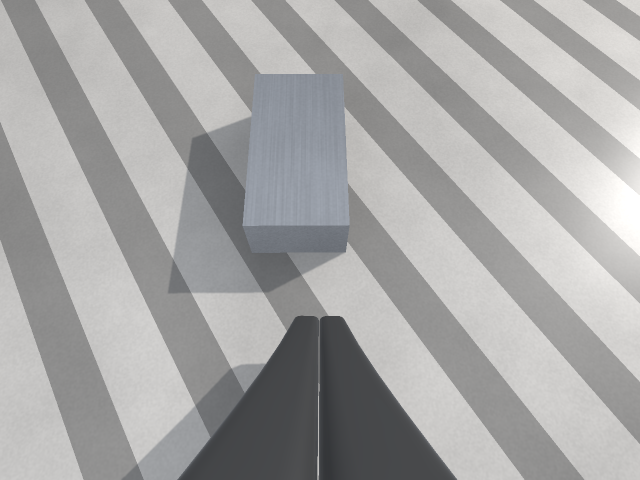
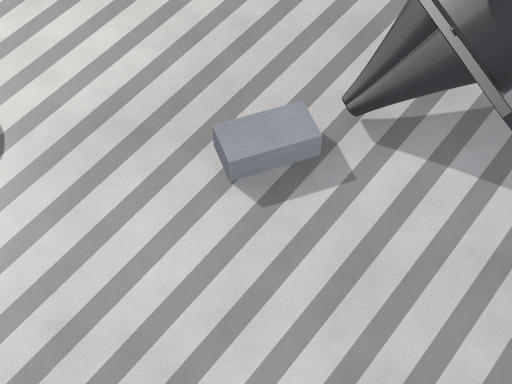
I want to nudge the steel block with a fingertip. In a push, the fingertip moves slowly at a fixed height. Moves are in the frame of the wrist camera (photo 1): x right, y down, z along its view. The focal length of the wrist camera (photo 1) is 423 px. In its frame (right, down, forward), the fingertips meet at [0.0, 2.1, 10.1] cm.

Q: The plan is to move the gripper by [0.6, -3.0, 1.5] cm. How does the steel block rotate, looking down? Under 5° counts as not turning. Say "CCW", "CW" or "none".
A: CCW
